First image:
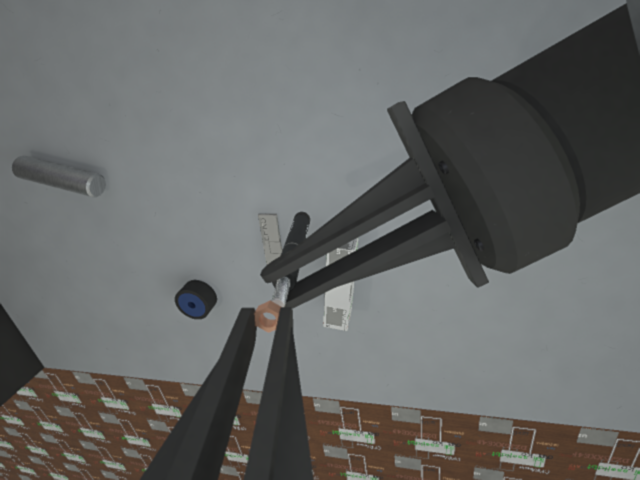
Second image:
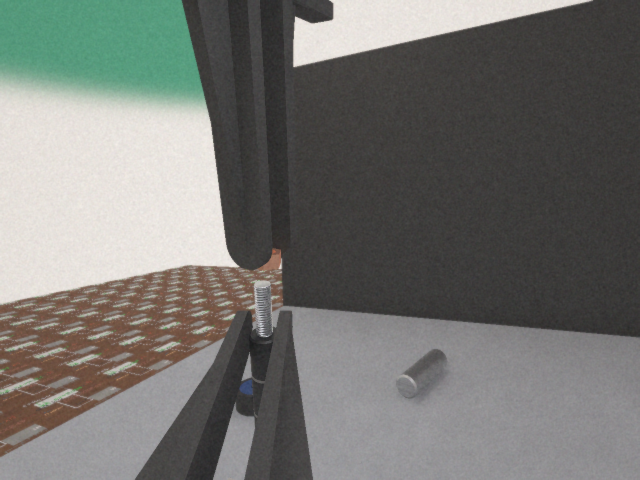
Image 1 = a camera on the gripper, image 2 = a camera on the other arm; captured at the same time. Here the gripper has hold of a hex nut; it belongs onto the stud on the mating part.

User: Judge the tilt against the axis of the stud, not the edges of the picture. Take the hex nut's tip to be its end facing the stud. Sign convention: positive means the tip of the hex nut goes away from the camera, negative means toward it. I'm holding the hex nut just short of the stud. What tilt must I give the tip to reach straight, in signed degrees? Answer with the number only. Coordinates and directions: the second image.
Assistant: 3.1

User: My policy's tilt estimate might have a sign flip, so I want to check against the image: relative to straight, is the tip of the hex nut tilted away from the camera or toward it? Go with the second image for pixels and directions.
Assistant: The tip is tilted toward the camera.

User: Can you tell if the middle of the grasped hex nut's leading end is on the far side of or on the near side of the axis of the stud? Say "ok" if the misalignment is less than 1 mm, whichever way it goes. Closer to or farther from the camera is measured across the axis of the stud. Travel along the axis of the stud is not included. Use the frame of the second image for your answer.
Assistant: ok

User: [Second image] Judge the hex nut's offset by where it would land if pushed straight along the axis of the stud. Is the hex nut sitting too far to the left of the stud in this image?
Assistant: No

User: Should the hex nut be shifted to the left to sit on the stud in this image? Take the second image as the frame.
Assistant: Yes
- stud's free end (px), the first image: (277, 305)
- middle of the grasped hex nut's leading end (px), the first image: (271, 312)
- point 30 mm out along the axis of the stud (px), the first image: (262, 357)
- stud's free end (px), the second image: (262, 283)
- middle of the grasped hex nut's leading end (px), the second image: (266, 265)
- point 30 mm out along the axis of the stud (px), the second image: (258, 198)
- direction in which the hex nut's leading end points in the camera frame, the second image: [-0.03, 0.98, 0.21]
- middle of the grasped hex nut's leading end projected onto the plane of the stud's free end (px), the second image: (266, 283)
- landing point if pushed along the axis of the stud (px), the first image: (273, 303)
